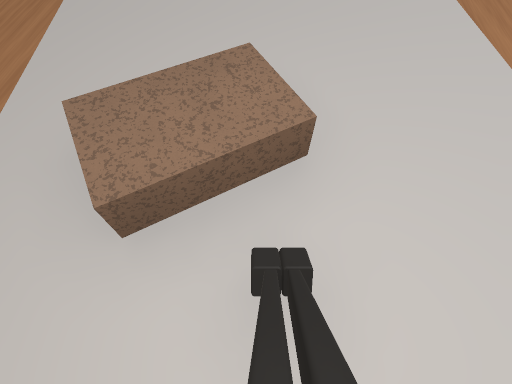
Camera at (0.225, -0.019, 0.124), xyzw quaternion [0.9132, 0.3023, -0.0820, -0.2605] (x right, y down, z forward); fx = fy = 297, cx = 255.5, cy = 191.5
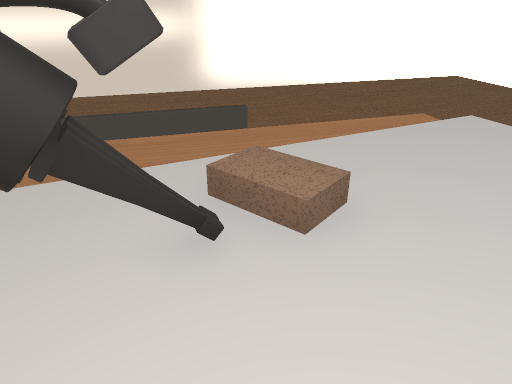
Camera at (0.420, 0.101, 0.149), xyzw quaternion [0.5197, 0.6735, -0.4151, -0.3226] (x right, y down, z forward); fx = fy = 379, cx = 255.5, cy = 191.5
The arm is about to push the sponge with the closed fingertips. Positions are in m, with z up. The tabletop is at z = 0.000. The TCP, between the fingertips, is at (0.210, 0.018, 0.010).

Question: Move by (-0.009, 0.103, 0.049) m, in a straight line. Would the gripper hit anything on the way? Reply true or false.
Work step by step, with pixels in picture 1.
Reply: Path of the gripper's tip: (278, 260) to (408, 14)
Height above the table: 0.010 m to 0.059 m
Nothing is in the way.
Answer: false
